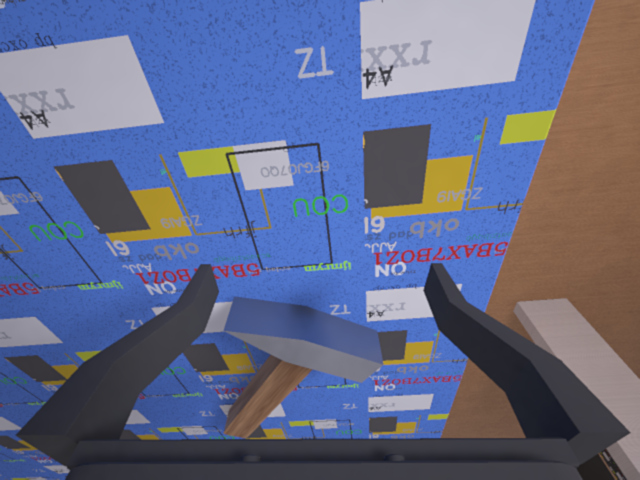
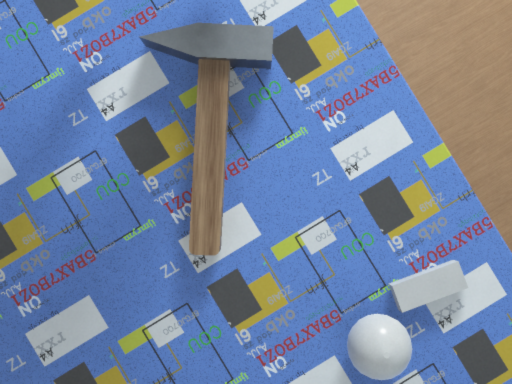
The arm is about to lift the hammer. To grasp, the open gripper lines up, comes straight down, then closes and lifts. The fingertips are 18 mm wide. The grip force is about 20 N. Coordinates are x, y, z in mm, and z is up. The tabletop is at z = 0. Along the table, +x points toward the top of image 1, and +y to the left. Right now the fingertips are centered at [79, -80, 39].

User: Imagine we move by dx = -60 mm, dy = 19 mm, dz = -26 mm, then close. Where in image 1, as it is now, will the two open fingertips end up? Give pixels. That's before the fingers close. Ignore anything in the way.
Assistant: [217, 317] and [365, 316]

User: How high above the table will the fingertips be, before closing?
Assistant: 13 mm

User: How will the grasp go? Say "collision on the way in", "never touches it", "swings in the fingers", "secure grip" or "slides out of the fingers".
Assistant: swings in the fingers

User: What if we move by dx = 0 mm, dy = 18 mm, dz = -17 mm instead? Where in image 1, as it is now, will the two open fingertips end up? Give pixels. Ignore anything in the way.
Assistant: [190, 254] and [381, 253]

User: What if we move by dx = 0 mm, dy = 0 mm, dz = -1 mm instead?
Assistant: [216, 276] and [426, 275]
